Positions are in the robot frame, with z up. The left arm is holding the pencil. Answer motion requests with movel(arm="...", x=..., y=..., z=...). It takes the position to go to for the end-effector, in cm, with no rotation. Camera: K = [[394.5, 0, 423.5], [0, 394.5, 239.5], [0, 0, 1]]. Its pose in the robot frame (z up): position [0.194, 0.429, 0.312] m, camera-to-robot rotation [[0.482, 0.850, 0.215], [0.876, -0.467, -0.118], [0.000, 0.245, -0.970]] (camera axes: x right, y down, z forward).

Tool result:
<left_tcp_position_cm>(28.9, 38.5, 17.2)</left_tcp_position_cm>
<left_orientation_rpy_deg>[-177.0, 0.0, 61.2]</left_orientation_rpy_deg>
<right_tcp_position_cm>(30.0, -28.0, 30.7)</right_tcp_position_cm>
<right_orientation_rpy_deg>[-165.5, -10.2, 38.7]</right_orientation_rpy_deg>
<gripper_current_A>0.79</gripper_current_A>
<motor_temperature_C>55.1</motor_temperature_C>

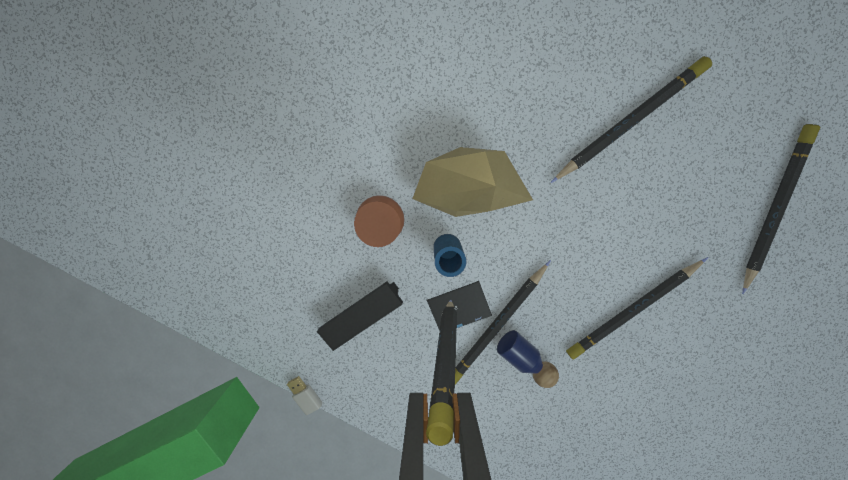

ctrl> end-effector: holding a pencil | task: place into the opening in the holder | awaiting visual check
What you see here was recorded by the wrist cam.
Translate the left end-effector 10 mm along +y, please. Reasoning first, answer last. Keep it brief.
Now at (28.9, 38.5, 17.2)
Move by (0.0, 1.0, 0.0)
x: 28.9 + 0.0 = 28.9
y: 38.5 + 1.0 = 39.5
z: 17.2 + 0.0 = 17.2
=> movel(arm="left", x=28.9, y=39.5, z=17.2)
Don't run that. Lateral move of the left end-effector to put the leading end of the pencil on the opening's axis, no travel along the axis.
movel(arm="left", x=26.9, y=39.7, z=17.2)
